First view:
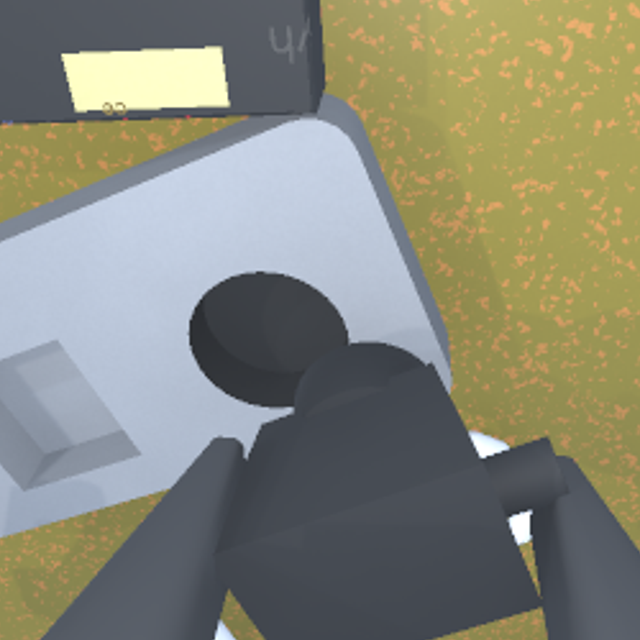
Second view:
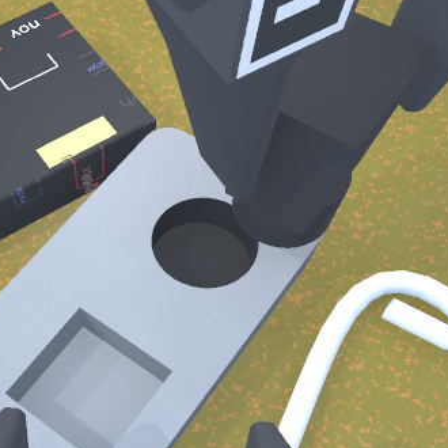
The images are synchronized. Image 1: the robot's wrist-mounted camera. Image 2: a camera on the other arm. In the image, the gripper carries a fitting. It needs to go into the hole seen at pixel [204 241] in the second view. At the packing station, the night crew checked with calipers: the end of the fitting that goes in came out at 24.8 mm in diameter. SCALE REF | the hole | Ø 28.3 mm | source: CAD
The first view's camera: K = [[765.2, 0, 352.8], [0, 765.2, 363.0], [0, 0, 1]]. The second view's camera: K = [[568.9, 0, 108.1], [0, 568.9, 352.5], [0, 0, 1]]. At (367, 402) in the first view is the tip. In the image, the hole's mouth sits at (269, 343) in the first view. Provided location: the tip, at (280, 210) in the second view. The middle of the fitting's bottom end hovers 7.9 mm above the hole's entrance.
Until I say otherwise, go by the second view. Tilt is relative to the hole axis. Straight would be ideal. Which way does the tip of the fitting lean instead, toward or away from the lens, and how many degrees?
Toward the lens, 5.5°

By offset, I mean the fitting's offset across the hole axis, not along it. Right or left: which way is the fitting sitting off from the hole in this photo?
right

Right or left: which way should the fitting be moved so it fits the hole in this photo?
left

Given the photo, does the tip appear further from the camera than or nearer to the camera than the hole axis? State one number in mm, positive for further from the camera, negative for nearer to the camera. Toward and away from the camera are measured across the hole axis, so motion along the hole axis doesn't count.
9.3

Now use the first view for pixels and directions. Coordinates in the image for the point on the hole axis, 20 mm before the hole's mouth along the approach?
(249, 414)

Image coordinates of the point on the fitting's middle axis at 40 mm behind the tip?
(379, 580)

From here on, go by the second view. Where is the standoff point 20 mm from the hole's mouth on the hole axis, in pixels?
(215, 193)

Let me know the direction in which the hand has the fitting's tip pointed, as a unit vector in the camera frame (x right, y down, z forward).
[-0.01, 0.46, 0.89]

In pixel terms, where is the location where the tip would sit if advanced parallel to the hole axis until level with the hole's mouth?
(272, 229)

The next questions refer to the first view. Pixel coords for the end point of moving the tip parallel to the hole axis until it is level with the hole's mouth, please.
(369, 375)

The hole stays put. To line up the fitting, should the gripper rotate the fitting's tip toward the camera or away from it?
Rotate the tip 4.0° toward the camera.

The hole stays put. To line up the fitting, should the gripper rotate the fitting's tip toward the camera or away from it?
Rotate the tip 4.0° toward the camera.

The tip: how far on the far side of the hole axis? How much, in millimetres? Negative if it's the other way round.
3.1

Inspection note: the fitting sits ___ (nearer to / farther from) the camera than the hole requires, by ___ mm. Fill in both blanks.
Farther from, 3.1 mm
